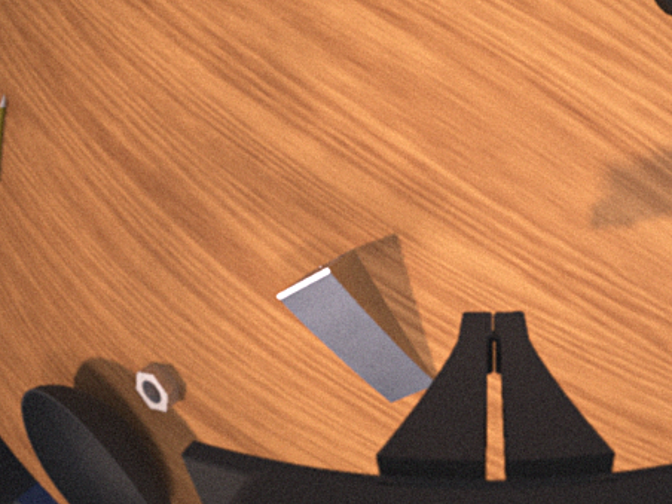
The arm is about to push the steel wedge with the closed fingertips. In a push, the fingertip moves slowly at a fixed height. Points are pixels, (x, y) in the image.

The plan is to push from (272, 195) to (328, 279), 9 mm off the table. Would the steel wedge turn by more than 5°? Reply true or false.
false
